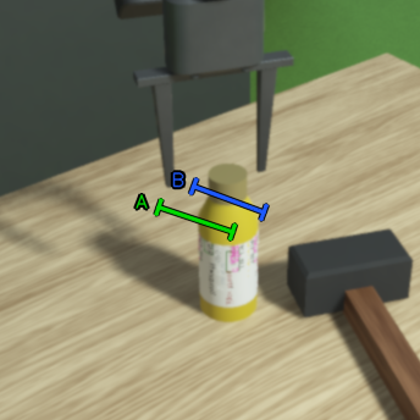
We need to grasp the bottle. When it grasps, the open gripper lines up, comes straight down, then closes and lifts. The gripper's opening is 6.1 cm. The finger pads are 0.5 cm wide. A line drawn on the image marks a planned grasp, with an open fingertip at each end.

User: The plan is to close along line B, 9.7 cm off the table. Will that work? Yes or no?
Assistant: Yes
